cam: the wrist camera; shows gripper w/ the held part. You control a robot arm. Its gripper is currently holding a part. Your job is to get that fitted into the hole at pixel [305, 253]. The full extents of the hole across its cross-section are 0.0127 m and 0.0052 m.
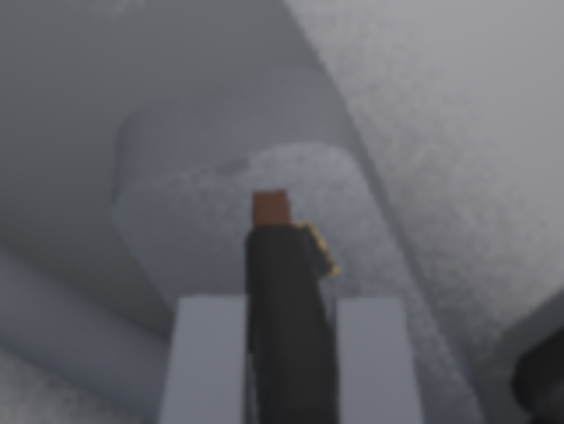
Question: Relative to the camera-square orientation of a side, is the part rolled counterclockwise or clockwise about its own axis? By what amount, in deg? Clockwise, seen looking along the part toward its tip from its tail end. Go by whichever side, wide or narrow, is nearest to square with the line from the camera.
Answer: clockwise, 6°
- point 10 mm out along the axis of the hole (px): (313, 302)
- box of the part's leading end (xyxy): [251, 188, 287, 264]
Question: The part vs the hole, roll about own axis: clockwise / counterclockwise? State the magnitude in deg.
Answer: clockwise, 20°
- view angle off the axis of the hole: 48°
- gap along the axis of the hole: 8.1 mm
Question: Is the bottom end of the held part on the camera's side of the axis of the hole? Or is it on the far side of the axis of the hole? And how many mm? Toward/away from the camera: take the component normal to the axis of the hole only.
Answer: camera's side, 15.4 mm
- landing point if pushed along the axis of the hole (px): (264, 187)
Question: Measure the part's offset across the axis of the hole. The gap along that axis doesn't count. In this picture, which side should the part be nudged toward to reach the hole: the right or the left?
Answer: It should be nudged toward the right.
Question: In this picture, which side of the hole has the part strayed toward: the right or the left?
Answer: It has strayed toward the left.
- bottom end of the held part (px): (269, 227)
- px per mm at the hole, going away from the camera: 4.2
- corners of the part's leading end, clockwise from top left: (251, 190), (286, 188), (287, 263), (253, 264)
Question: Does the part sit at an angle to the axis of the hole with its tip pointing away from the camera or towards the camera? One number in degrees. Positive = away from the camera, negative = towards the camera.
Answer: 17
